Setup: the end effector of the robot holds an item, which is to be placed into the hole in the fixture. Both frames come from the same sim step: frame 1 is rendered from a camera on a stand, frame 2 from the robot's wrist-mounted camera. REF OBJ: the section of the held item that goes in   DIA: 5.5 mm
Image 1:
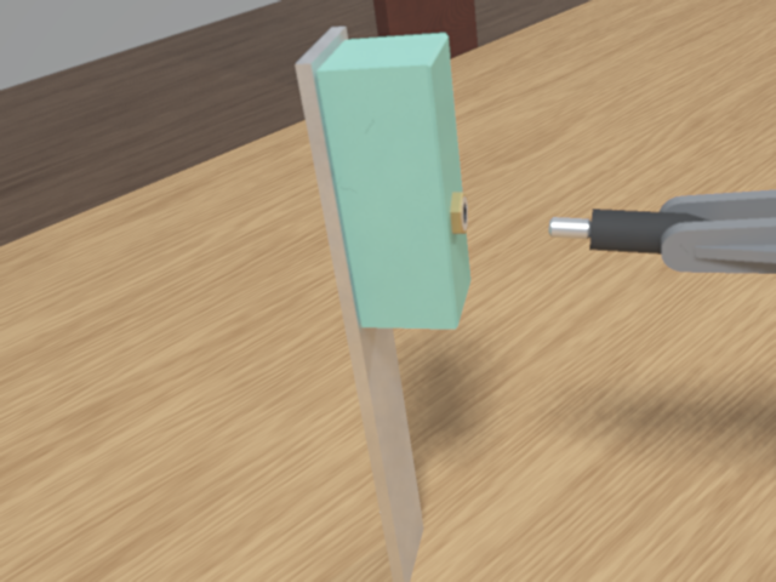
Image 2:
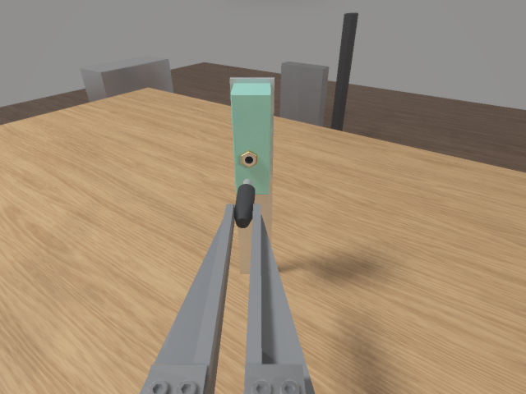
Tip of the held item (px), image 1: [549, 227]
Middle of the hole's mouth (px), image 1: [464, 213]
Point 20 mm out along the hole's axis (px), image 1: [538, 212]
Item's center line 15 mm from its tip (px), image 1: [606, 230]
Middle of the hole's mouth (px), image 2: [249, 160]
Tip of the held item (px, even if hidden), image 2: [247, 181]
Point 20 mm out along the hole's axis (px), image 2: [247, 173]
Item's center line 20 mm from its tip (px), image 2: [245, 199]
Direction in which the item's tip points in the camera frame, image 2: [0.03, -0.59, 0.81]
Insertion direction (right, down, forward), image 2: [0.01, -0.54, 0.84]
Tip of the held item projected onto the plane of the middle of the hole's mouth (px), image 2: [249, 165]
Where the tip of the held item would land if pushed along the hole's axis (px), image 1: [466, 227]
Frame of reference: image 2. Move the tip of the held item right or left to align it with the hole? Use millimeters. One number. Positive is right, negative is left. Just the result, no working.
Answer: -0.5
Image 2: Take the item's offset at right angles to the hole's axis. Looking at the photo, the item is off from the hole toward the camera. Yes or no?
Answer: No
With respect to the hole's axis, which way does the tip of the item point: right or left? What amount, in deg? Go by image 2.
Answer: Right, 1°
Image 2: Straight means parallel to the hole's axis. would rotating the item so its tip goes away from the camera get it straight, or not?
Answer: yes
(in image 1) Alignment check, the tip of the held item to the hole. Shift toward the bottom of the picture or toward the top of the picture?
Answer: Up
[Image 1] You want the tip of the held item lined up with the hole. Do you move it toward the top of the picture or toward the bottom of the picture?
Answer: Up
